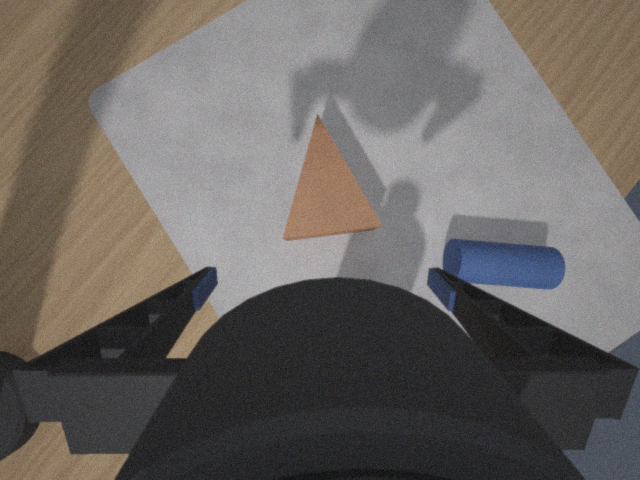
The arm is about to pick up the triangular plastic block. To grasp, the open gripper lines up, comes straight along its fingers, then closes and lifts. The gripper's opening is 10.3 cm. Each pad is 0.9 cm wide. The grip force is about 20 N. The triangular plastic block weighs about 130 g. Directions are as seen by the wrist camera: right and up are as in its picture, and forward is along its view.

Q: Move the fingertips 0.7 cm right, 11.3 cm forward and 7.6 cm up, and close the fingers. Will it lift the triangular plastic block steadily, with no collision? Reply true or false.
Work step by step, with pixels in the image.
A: Open fingertips: (270, 170) and (390, 172)
Their height above the table: 1.5 cm
Way in: clear.
The fingers overlap it by 2.8 cm from their tips.
Width at the pads: 4.2 cm
Once gripped, the pads press on it about 20° from head-on.
Weight: about 130 g
Center of mass: (326, 197)
The pads can hold that.
Answer: true
